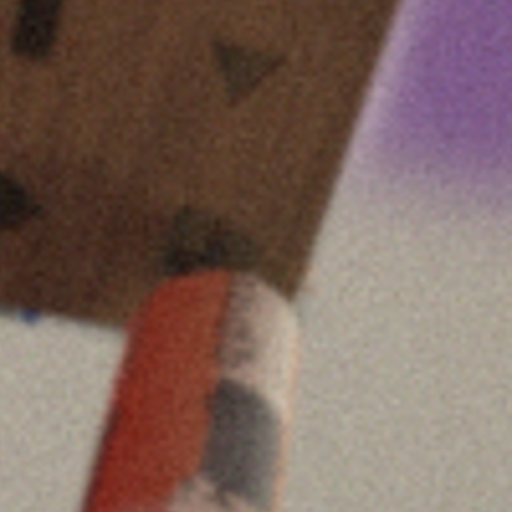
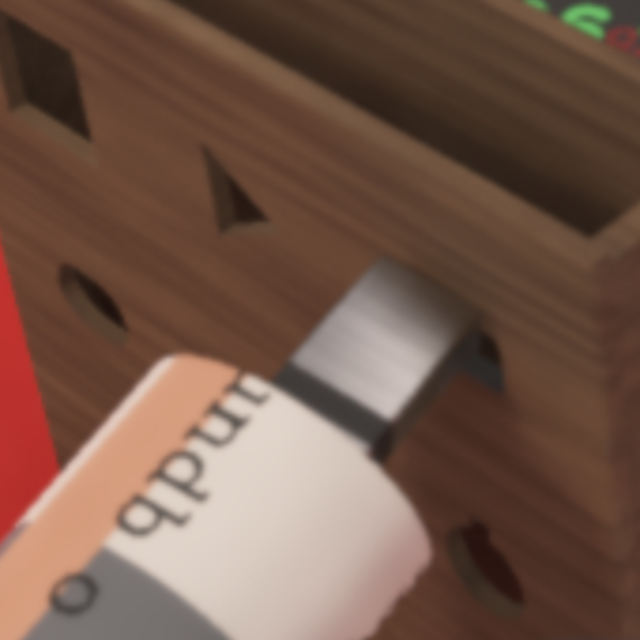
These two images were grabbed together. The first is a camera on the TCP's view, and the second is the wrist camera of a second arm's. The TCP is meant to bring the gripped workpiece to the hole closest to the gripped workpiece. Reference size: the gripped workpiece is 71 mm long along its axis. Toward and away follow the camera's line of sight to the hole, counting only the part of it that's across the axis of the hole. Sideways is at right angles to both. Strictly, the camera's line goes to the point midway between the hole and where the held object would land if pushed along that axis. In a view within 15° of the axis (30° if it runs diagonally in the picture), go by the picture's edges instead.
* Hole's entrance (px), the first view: [190, 244]
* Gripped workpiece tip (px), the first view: [228, 255]
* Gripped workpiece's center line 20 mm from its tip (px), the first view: [208, 356]
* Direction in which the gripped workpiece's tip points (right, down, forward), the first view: [0.18, -0.51, 0.84]
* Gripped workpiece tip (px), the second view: [431, 298]
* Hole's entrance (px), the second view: [453, 339]
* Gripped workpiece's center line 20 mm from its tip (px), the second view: [277, 482]
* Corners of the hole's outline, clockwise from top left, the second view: [404, 286], [497, 342], [503, 393], [412, 336]
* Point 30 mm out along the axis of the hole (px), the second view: [163, 554]
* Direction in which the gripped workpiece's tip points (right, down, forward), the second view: [0.54, -0.64, 0.54]
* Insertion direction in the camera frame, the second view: [0.68, -0.48, 0.56]
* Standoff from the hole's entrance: 1.4 mm
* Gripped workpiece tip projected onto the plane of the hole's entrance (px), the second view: [444, 288]
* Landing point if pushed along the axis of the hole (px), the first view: [227, 250]

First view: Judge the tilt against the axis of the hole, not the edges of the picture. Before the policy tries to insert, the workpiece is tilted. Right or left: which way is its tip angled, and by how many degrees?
Right, 11 degrees

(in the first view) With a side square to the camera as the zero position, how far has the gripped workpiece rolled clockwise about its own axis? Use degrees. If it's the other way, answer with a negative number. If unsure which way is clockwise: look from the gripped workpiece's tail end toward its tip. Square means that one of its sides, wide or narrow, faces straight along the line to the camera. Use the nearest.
20

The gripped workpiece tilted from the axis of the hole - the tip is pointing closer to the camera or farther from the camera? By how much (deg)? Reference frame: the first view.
6° closer

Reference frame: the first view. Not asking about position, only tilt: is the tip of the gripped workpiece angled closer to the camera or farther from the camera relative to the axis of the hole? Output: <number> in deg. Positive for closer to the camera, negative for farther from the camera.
6

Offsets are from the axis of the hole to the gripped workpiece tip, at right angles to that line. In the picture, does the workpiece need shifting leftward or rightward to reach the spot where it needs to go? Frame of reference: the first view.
It needs shifting leftward.

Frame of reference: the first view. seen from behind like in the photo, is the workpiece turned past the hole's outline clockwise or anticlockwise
clockwise

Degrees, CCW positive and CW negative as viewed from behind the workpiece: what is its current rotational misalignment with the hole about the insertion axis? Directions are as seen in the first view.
-13°

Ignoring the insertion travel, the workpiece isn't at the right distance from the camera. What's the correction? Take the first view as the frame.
Bring it closer to the camera.

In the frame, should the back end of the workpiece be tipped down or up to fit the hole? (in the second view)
up

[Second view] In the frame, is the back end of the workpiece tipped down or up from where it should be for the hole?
down
